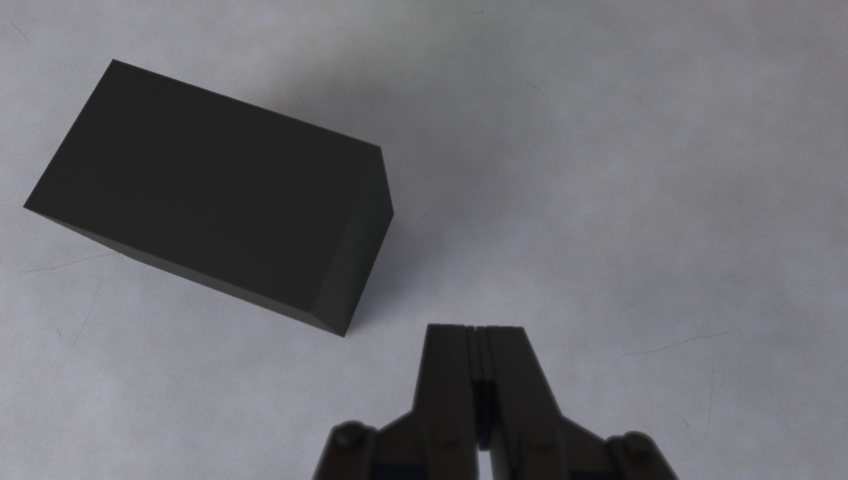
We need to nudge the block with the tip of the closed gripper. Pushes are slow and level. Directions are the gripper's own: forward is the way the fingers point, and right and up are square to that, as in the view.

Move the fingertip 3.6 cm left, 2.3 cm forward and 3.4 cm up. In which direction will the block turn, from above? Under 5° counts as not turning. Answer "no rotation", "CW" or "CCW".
CCW
